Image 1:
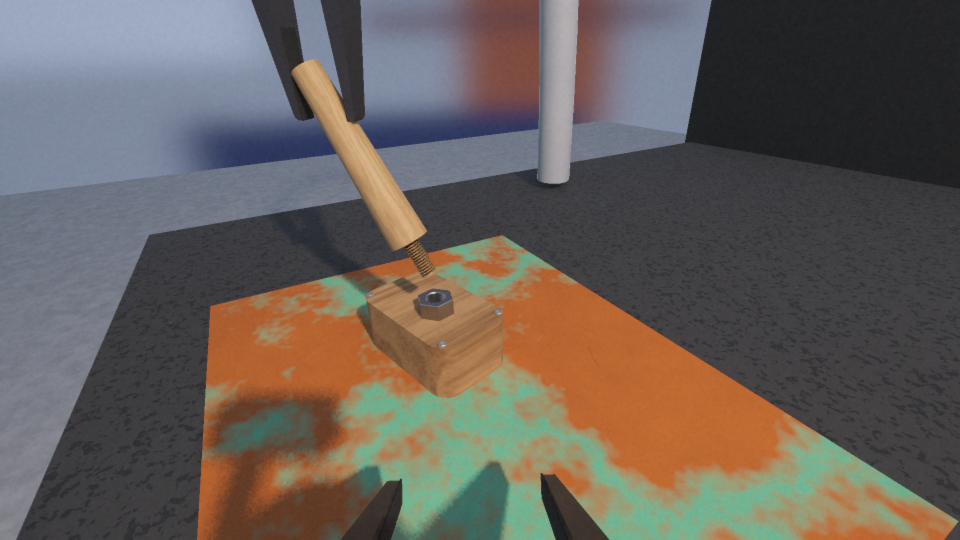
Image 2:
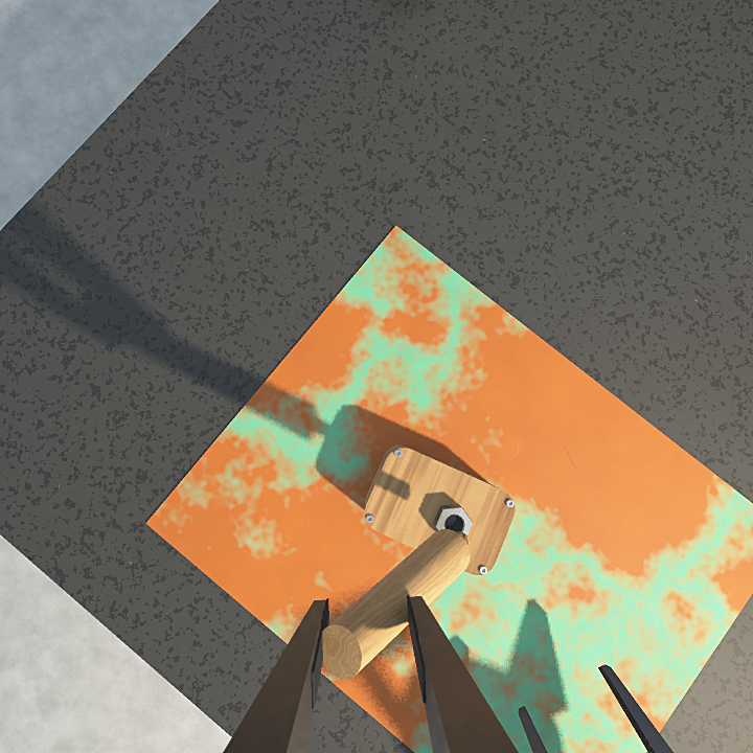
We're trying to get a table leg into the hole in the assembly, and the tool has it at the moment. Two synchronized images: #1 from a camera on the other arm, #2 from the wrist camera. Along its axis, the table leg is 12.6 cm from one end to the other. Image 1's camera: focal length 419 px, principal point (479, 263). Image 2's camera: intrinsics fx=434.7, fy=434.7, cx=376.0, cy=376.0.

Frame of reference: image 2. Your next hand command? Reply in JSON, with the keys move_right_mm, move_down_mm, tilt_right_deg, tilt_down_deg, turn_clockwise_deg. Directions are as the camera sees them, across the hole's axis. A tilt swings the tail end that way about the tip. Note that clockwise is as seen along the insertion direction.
{"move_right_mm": 0.2, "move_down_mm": -4.1, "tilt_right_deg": 29, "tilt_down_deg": -1, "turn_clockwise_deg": 0}
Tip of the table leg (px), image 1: (429, 273)
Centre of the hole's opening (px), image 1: (435, 297)
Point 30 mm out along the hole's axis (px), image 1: (431, 252)
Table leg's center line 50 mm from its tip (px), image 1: (383, 198)
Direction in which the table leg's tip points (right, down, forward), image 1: [0.48, 0.84, 0.24]
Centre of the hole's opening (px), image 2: (454, 525)
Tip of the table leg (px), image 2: (460, 540)
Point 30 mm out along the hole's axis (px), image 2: (465, 538)
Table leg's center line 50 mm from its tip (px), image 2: (428, 569)
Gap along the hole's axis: 18 mm
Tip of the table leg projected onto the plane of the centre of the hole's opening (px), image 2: (454, 532)
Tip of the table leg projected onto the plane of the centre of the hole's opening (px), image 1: (431, 300)
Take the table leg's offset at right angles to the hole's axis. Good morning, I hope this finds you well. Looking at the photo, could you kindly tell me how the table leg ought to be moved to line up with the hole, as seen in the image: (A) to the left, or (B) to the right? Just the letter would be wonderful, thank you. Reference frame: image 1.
B
